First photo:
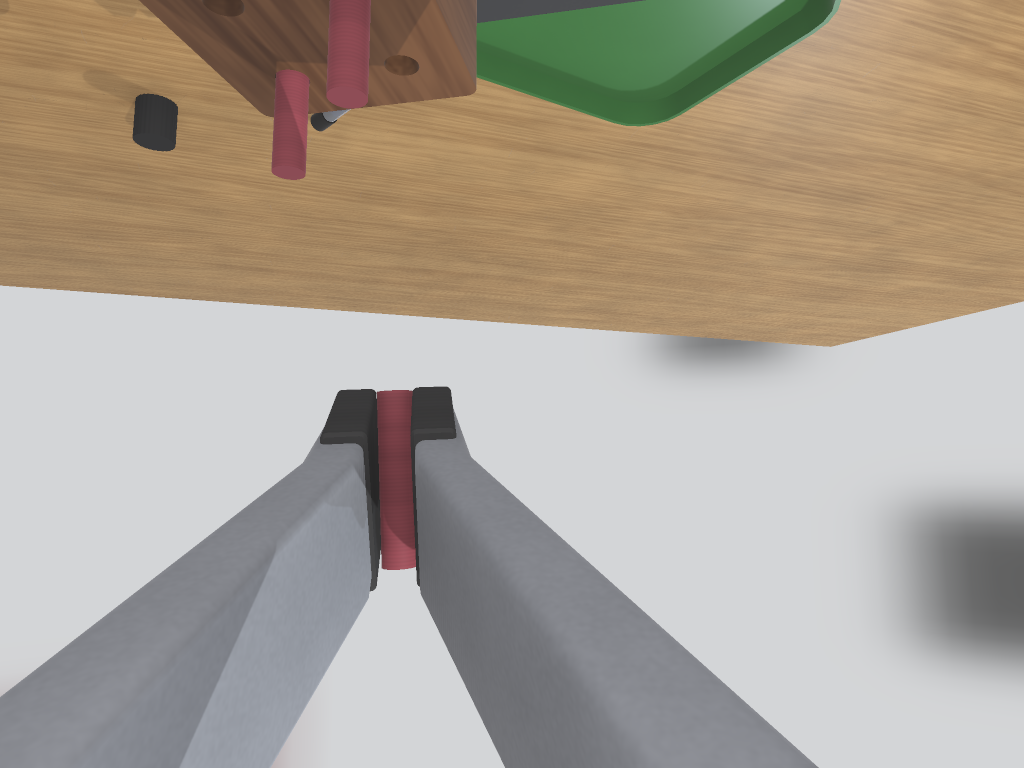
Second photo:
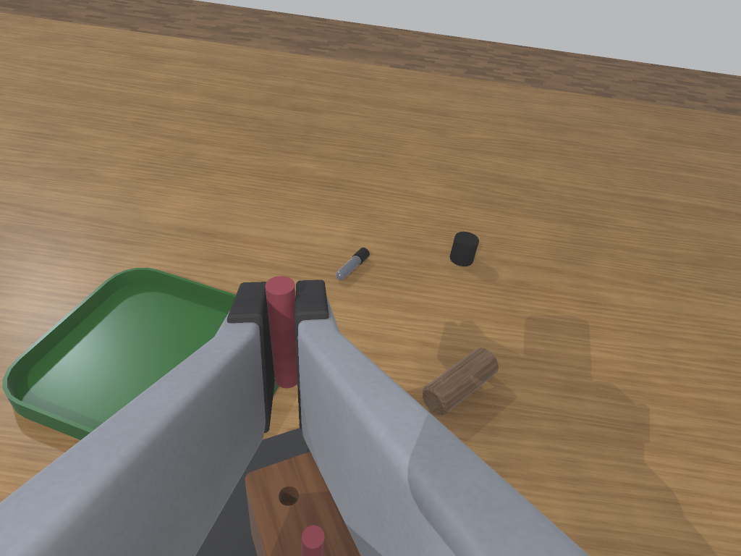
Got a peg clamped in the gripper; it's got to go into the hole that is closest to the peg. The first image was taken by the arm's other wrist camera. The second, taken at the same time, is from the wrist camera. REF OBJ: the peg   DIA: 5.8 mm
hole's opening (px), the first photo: (401, 65)
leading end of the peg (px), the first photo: (394, 391)
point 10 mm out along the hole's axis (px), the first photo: (400, 119)
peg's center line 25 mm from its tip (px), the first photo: (399, 545)
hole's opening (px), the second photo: (288, 495)
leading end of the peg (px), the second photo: (287, 378)
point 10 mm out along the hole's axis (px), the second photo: (288, 479)
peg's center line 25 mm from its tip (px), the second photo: (281, 297)
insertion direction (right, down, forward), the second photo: [-0.10, 0.75, 0.66]
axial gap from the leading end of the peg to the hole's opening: 58 mm
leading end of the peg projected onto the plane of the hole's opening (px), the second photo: (288, 495)
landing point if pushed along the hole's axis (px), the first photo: (401, 66)
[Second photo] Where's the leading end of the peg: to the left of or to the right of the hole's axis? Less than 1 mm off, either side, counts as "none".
none
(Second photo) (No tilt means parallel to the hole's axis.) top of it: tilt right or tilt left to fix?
right
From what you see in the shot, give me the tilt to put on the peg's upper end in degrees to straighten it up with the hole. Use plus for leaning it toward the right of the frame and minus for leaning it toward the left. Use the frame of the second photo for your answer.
2.7°
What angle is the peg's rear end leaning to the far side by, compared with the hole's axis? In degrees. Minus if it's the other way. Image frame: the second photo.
+2.7
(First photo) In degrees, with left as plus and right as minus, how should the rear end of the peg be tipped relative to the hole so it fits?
+2.9°
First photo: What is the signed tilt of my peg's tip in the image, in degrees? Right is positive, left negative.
-2.9°
